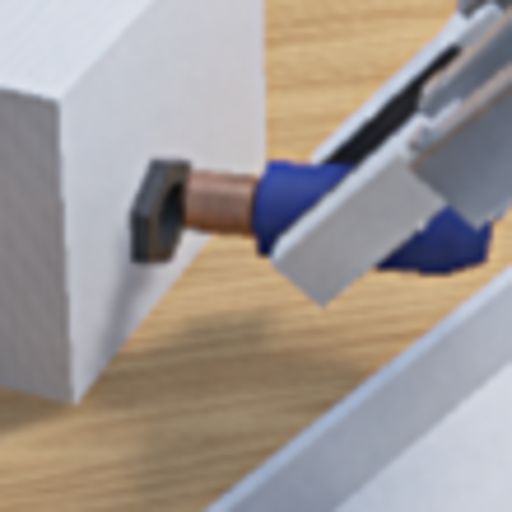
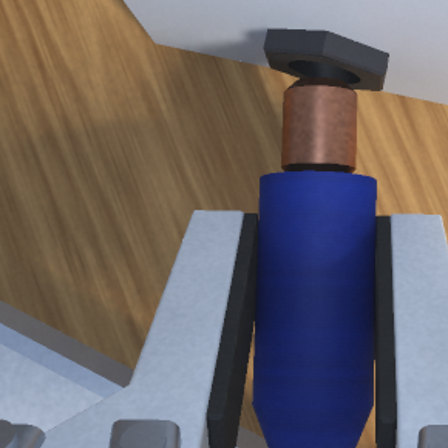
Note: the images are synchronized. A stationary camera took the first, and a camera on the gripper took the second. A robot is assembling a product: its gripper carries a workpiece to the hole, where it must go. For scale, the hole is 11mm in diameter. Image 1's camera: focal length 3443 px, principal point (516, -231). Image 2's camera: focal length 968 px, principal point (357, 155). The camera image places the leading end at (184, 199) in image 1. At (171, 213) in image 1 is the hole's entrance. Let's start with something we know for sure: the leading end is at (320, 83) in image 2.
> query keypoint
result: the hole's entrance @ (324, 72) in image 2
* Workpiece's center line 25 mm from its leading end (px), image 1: (329, 215)
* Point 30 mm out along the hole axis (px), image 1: (334, 251)
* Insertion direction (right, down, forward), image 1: [-0.94, -0.17, 0.31]
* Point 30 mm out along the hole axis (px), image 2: (279, 271)
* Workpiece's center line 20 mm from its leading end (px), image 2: (317, 221)
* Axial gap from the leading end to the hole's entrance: 2.5 mm
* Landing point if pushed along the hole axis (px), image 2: (324, 66)
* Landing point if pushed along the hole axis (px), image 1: (170, 196)
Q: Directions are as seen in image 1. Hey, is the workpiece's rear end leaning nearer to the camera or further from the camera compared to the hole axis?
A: Further
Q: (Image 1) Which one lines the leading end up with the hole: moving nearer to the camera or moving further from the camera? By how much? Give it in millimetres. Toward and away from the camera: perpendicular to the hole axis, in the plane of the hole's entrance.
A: 1.9 mm further
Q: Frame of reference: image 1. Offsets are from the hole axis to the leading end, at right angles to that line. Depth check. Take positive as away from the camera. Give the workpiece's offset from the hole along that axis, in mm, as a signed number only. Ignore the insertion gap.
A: -1.9
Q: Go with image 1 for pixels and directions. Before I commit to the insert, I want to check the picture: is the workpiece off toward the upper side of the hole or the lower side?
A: It's off toward the upper side in the picture.
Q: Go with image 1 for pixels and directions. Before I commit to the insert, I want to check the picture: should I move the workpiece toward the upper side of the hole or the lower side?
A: Move it toward the lower side in the picture.
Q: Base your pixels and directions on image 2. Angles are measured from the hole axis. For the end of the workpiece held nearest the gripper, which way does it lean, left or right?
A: right
